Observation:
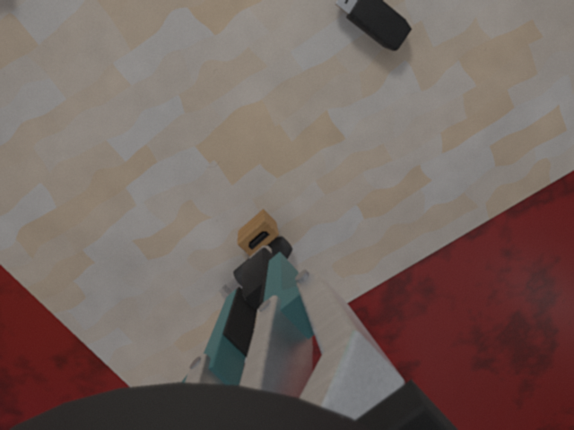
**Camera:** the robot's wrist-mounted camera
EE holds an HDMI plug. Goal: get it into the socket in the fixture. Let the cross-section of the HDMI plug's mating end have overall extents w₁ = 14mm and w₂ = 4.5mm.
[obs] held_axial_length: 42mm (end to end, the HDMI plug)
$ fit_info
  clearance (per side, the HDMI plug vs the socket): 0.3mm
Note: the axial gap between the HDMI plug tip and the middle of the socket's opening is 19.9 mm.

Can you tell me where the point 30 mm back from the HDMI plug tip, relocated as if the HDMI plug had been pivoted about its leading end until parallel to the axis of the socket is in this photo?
(260, 281)
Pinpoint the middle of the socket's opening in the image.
(258, 239)
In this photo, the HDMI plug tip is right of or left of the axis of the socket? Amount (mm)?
Left, 0.1 mm
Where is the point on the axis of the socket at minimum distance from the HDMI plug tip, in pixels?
(258, 254)
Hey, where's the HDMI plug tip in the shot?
(258, 254)
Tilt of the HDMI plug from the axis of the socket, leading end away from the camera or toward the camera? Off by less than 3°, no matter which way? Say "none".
none
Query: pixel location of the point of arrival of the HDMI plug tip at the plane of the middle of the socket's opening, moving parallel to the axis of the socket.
(257, 239)
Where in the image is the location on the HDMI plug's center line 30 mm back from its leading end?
(260, 281)
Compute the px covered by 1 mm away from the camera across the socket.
1.6
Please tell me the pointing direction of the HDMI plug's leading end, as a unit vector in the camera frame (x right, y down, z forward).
[-0.10, -0.33, 0.94]
